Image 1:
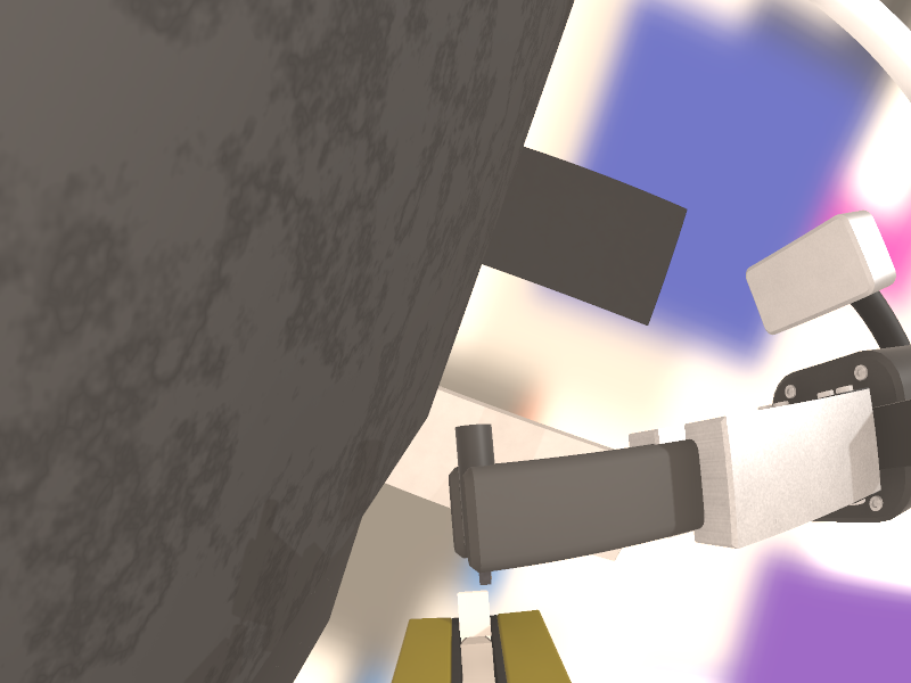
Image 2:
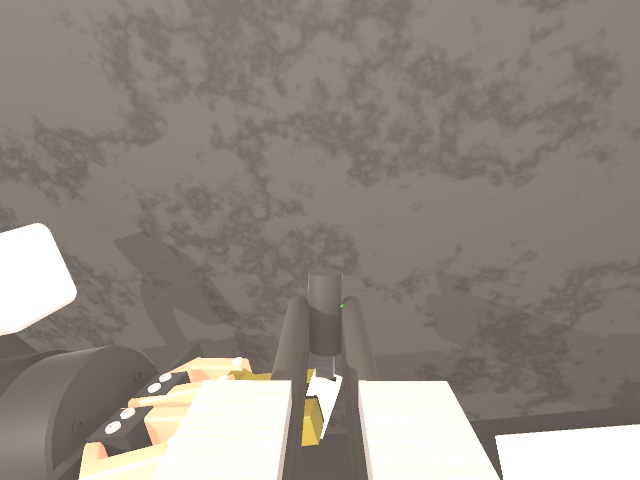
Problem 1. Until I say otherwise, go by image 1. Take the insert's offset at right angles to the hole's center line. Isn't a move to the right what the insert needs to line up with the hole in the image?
No

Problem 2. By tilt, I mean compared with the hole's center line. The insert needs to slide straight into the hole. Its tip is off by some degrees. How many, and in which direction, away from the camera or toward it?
16 degrees, away from the camera.

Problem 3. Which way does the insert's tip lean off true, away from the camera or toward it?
Away

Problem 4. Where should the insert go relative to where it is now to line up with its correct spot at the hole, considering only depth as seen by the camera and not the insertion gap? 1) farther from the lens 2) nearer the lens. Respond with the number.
1

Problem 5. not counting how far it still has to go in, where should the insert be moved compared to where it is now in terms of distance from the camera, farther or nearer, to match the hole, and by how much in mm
farther, 0.9 mm
